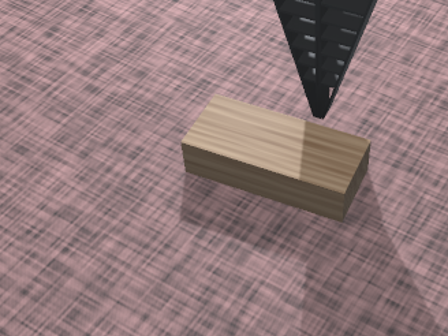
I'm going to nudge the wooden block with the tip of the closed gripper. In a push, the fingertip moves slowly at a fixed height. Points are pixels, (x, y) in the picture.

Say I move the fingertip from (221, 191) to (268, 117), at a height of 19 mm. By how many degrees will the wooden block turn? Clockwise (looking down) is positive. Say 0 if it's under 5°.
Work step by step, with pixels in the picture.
In the picture, it goes mostly up.
The center of mass is at (276, 156). Projected to the push's height, it's at (276, 148).
The push's line passes left of the center of mass.
Pushing up, left of the center of mass, turns it clockwise.
Answer: 45
